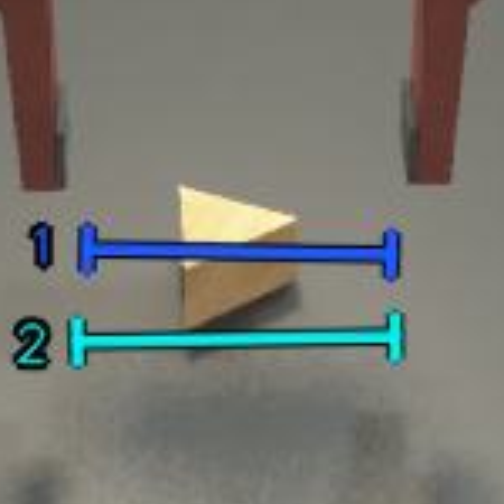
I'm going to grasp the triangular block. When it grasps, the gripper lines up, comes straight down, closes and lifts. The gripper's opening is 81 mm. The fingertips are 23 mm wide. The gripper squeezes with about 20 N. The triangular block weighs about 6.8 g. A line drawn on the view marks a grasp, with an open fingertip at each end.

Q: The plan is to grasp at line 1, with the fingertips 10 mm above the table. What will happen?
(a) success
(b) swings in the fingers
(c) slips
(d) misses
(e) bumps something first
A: a
